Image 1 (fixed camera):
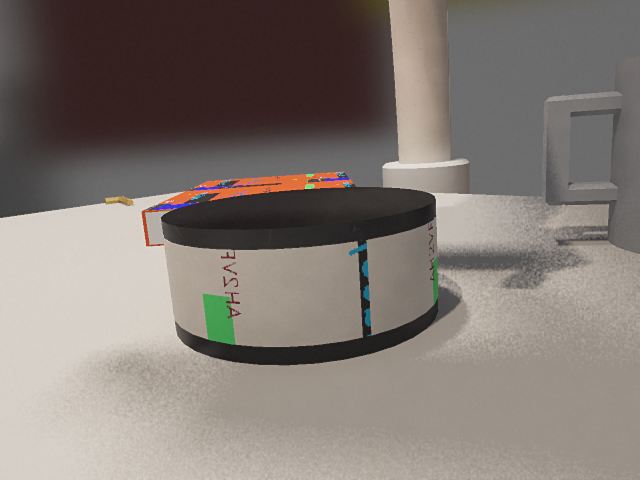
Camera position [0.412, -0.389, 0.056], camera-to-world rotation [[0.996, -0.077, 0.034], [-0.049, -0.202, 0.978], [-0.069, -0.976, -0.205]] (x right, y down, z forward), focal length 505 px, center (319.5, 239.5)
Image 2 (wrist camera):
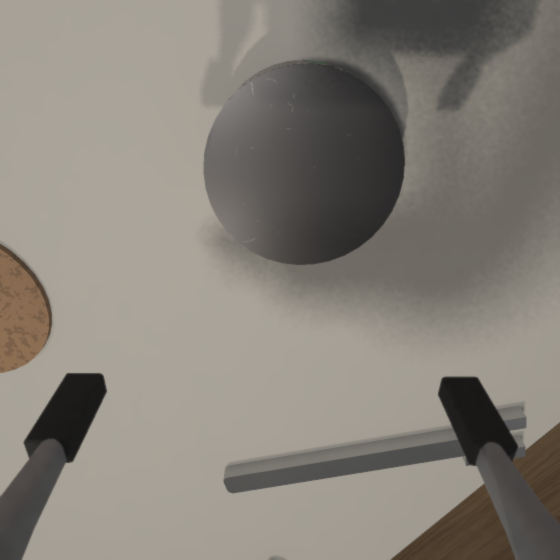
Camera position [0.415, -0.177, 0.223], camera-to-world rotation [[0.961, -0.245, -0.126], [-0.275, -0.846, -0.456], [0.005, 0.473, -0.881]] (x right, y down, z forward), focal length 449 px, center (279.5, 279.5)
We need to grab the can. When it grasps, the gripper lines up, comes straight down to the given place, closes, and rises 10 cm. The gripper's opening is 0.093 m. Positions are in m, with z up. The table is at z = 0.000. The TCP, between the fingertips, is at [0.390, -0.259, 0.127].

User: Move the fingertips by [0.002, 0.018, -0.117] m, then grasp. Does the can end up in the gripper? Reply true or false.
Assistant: false

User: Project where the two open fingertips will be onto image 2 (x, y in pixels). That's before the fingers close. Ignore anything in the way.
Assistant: [174, 193] and [363, 195]

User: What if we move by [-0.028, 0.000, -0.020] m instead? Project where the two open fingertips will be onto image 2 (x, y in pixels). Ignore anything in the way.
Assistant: [47, 359] and [332, 362]

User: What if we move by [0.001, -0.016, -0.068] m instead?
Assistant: [178, 303] and [395, 306]

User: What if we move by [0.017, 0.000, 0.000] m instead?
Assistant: [162, 369] and [500, 372]

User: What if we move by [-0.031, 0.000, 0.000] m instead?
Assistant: [7, 405] and [330, 408]

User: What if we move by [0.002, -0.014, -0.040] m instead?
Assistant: [163, 337] and [413, 340]

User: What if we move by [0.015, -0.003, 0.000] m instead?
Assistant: [160, 380] and [493, 383]
